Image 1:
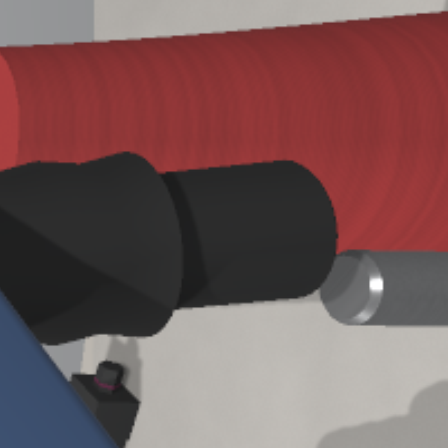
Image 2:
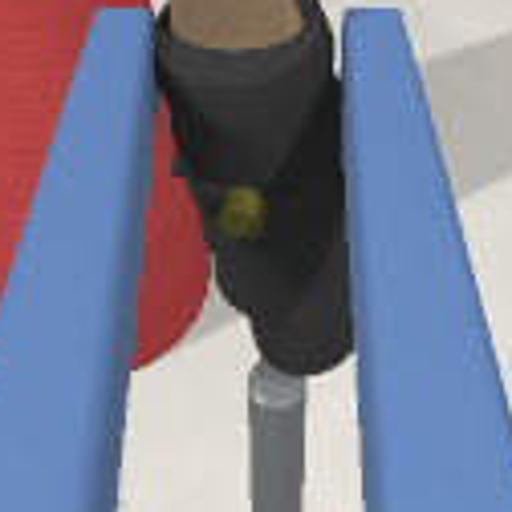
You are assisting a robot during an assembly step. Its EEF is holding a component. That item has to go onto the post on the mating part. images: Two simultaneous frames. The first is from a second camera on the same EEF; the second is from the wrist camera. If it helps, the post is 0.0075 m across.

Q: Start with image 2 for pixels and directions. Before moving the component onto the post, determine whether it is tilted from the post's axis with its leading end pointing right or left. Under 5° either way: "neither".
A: Right

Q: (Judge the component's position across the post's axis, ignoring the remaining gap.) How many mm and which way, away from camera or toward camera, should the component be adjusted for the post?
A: 4.5 mm toward the camera.

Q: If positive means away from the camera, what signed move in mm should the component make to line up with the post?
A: -4.5 mm
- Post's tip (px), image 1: (344, 287)
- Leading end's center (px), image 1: (289, 229)
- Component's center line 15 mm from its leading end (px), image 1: (133, 244)
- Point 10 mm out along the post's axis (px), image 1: (243, 285)
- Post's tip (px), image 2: (277, 378)
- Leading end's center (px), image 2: (307, 327)
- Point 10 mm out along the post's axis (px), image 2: (277, 334)
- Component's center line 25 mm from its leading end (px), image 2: (279, 205)
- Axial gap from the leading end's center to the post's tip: 4.6 mm
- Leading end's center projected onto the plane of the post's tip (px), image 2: (307, 348)
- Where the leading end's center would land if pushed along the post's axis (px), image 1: (335, 229)
